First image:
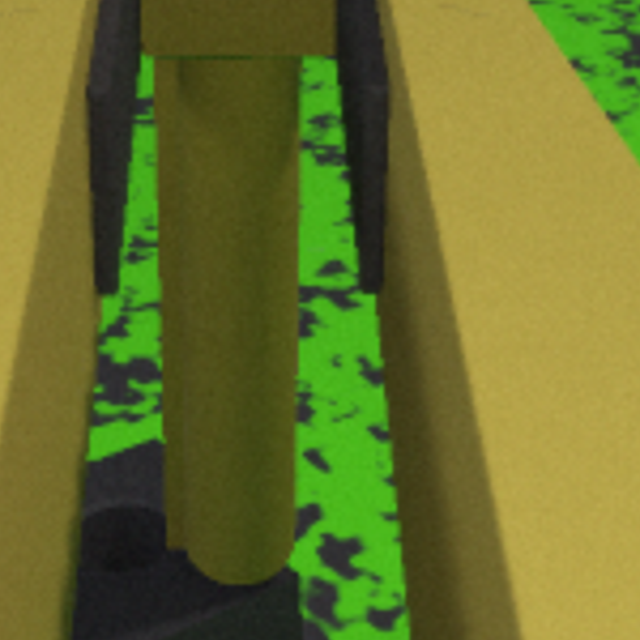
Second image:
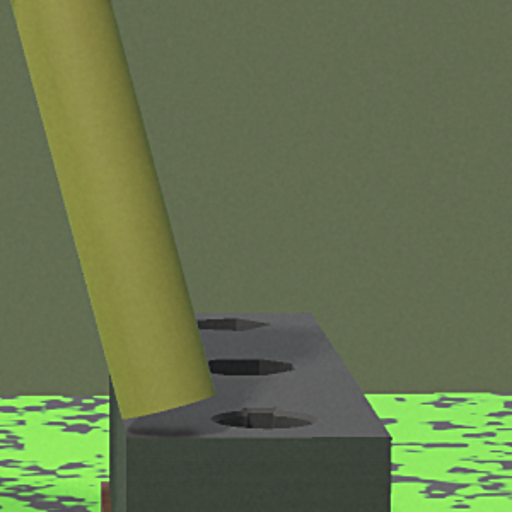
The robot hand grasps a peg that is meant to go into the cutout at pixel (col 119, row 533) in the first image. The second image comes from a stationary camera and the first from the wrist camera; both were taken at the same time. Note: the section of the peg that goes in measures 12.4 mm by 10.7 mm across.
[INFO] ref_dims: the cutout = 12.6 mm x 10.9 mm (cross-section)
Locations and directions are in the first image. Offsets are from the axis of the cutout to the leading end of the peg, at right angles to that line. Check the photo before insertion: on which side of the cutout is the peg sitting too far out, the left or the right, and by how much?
The right, 12 mm
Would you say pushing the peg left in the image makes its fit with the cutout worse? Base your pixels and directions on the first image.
No
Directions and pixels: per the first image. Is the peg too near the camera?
Yes
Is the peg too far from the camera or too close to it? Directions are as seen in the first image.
Too close to the camera, by 6 mm.
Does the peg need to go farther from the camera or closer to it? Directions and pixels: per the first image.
Farther from the camera, by 6 mm.
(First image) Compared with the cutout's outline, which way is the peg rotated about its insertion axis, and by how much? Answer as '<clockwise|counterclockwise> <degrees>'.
clockwise 32
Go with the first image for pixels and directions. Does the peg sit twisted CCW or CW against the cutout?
It sits twisted 32° CW.
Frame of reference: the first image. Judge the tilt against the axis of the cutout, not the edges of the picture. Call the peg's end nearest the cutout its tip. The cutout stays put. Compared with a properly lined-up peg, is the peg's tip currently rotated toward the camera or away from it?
The tip is rotated 16° away from the camera.
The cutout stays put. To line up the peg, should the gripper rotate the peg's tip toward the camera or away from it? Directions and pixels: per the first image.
Rotate the tip 16° toward the camera.
